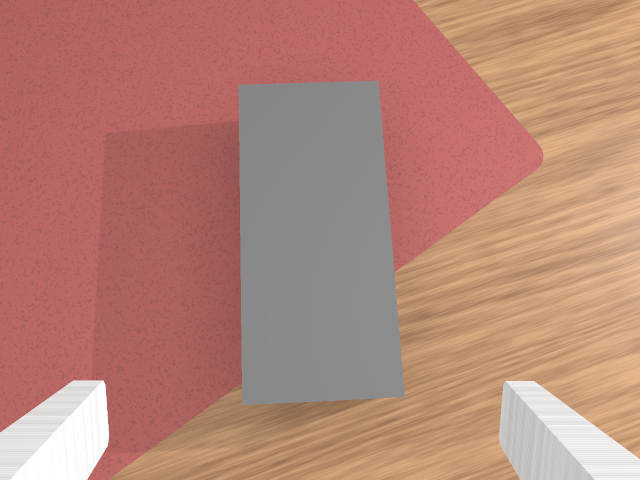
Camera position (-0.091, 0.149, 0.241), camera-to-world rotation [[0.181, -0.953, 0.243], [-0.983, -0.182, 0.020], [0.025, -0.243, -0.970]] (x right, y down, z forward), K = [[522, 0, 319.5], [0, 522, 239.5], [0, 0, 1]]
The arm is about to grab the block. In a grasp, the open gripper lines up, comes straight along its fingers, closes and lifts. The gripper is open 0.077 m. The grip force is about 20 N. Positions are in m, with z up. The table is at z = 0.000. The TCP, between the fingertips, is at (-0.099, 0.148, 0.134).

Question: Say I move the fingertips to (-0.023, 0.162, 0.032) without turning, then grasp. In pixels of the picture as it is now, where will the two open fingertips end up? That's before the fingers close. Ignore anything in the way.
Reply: (215, 200) and (398, 201)

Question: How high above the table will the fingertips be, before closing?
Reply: 0.032 m

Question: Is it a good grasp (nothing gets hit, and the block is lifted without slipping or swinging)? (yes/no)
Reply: yes

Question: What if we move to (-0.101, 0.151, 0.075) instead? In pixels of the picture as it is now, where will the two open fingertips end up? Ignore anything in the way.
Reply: (167, 401) and (421, 401)

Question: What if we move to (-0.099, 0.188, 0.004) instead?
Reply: (127, 371) and (303, 371)
